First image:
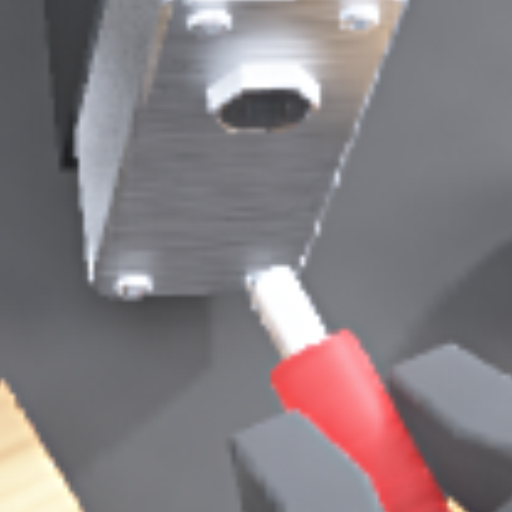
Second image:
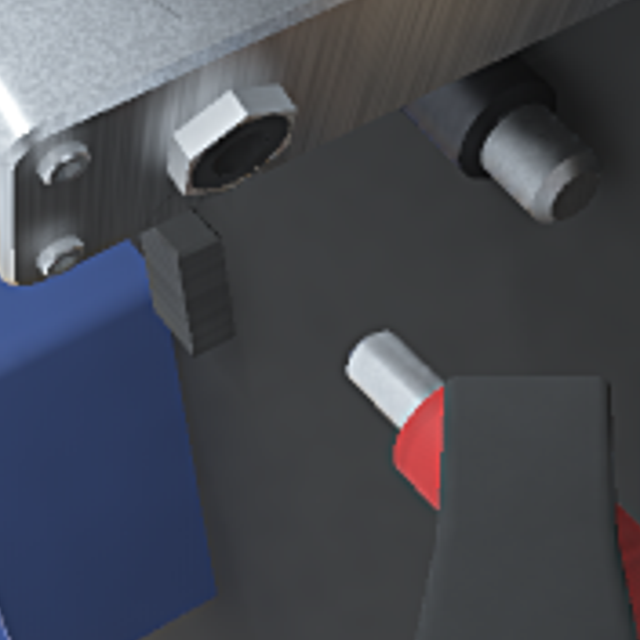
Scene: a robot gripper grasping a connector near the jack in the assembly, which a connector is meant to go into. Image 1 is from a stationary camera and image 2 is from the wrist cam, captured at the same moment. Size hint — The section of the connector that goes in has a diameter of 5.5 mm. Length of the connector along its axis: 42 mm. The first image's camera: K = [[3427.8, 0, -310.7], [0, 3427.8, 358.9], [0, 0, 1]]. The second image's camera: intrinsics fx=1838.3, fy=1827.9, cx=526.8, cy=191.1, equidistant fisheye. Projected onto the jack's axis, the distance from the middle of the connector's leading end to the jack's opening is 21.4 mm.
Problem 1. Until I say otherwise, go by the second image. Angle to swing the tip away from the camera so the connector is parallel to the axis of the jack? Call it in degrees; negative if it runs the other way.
-20
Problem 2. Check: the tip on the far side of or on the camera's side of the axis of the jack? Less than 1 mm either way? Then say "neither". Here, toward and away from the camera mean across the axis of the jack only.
far side
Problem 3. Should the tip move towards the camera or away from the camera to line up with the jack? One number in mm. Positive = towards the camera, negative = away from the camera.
2.0
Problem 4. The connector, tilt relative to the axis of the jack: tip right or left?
left
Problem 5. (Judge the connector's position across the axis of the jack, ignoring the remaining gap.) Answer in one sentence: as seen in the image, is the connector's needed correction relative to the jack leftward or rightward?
Its needed correction is rightward.
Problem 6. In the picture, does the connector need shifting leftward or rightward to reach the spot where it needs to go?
It needs shifting rightward.
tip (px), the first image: (266, 277)
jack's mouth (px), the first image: (264, 109)
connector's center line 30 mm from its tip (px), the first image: (392, 502)
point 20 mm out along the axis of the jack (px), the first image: (283, 264)
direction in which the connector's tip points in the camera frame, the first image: [-0.41, -0.84, 0.35]
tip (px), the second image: (368, 351)
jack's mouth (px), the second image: (240, 152)
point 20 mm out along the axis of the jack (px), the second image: (362, 329)
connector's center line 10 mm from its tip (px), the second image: (437, 420)
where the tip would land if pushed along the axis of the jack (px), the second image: (238, 164)
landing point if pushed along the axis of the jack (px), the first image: (246, 110)
